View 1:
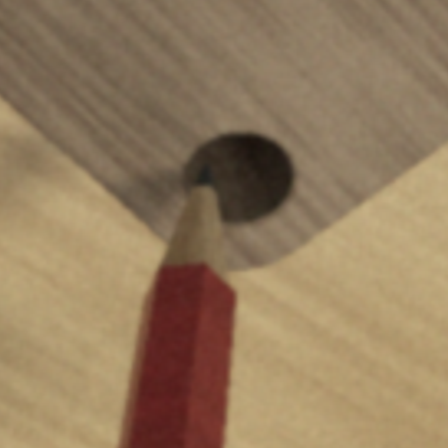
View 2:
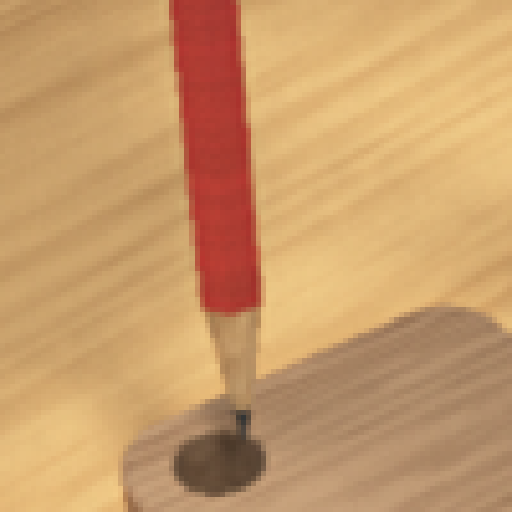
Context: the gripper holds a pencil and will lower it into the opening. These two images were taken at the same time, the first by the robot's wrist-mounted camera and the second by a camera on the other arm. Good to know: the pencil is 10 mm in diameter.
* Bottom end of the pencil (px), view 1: (207, 166)
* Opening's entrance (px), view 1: (238, 180)
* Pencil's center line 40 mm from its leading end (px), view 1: (173, 419)
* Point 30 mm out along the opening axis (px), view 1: (269, 351)
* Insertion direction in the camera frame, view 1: [-0.02, -0.44, 0.90]
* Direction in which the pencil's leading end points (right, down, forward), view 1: [0.14, -0.47, 0.87]
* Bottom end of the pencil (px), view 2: (244, 437)
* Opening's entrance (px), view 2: (219, 460)
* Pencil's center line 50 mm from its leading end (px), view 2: (215, 120)
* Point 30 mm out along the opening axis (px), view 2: (200, 297)
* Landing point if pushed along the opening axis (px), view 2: (245, 443)
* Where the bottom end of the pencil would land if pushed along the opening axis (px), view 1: (206, 161)
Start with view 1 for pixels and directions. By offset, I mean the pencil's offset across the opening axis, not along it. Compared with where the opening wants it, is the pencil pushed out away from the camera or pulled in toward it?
Pulled in
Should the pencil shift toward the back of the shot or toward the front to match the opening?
Toward the back
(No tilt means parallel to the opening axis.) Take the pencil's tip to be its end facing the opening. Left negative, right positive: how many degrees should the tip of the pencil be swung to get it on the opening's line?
-9°
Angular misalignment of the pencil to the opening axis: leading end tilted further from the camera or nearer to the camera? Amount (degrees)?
Nearer, 1°
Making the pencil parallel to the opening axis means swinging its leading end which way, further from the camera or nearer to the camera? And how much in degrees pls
Further, 1°
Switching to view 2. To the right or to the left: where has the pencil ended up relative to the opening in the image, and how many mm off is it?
To the right, 3.9 mm
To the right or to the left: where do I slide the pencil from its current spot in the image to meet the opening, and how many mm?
To the left, 3.9 mm
